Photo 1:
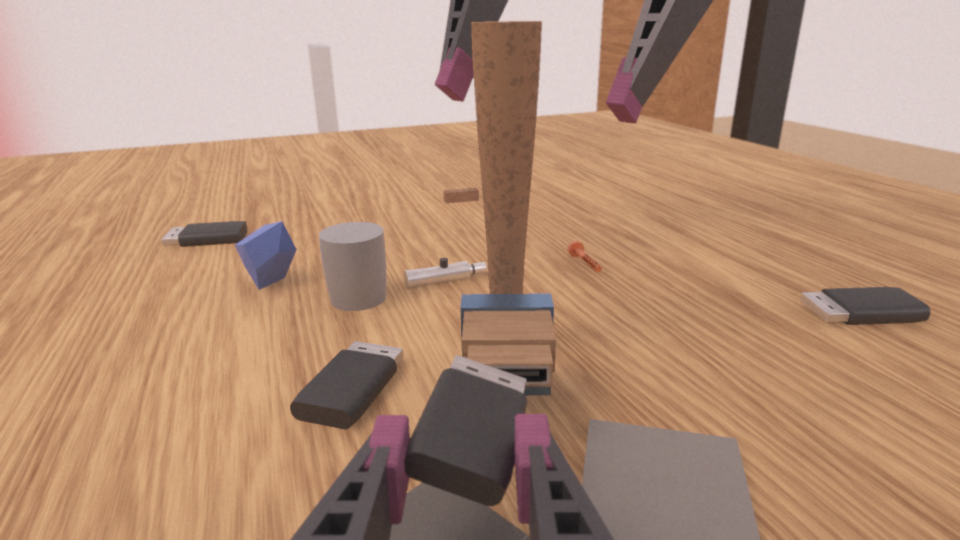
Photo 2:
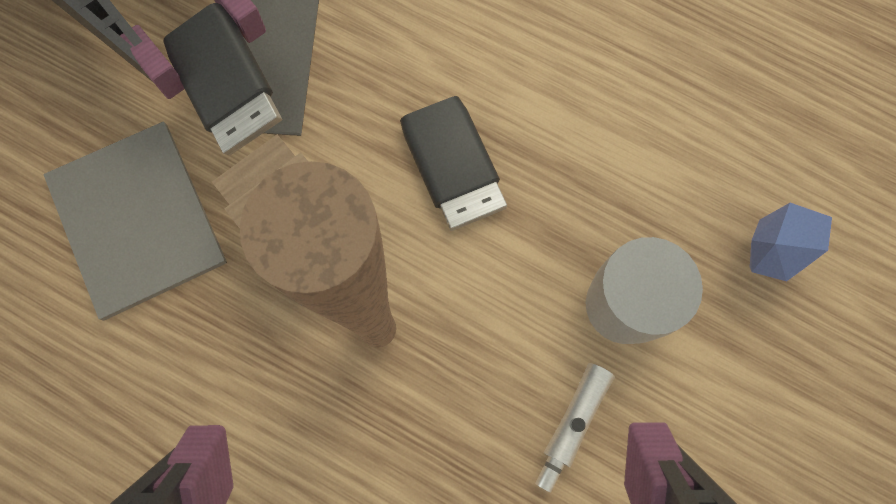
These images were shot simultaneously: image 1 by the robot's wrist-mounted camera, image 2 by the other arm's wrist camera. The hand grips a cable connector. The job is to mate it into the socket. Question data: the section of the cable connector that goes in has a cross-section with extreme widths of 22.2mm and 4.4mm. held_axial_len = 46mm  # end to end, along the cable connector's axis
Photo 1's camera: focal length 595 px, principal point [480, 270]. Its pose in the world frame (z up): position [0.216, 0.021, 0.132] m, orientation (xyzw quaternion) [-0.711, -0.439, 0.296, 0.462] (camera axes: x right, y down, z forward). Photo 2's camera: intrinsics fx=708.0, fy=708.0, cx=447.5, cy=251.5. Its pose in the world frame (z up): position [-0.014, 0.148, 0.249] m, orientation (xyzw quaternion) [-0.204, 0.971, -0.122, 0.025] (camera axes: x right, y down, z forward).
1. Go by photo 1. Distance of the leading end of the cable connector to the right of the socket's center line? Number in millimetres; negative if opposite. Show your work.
Tip at [489, 372], socket at [510, 375]
Gap along the axis ≈ 4.4 mm
Pushed straight in, it lands at [489, 364]
Its miss has a component of 20.5 px left
Scale that way ≈ 3.27 px/mm
Offset = 20.5 / 3.27 = 6.3 mm
So: -6.3
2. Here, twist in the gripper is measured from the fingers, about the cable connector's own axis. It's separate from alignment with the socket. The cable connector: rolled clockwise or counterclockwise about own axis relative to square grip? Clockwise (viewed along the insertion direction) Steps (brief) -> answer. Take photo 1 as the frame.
Across its tip, its midline runs from [454, 360] to [524, 384]
Square in the fingers, that would run from [452, 369] to [526, 375]
So it's rolled about 16° clockwise
So: clockwise
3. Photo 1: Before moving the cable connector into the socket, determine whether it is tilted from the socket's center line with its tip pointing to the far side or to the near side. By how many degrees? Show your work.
Tip at [489, 372]
30 mm back along its center line: [468, 435]
If it were straight, that would be at [489, 438]
The difference has a component of 2.7 px to the near side
At about 3.2 px/mm, that's 2.7 / 3.2 = 0.8 mm
Its back end leans asin(0.8 / 30) = 2° that way, so its tip points to the far side
So: far side, 2°
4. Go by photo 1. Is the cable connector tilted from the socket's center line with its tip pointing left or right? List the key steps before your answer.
Tip at [489, 372]
30 mm back along its center line: [468, 435]
If it were straight, that would be at [489, 438]
The difference has a component of 21.2 px left
At about 3.97 px/mm, that's 21.2 / 3.97 = 5.3 mm
Its back end leans asin(5.3 / 30) = 10° that way, so its tip points right
So: right
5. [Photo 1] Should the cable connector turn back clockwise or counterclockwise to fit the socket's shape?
counterclockwise
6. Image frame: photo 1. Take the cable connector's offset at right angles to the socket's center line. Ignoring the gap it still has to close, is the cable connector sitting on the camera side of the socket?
Yes
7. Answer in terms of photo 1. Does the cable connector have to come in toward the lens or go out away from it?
out
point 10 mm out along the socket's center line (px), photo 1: [511, 394]
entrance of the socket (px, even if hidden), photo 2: [248, 162]
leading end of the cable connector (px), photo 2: [252, 136]
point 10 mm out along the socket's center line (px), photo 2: [230, 140]
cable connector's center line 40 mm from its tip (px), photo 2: [201, 39]
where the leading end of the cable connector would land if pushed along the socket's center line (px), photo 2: [260, 146]
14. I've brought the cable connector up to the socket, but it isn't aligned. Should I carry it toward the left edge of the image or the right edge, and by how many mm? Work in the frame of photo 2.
The left edge, 6.5 mm
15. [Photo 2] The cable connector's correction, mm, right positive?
-6.5 mm
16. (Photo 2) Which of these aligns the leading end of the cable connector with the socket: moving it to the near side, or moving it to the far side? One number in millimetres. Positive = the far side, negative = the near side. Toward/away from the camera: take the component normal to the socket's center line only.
3.7
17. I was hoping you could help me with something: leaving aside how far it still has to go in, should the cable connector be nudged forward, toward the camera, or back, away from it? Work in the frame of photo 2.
back
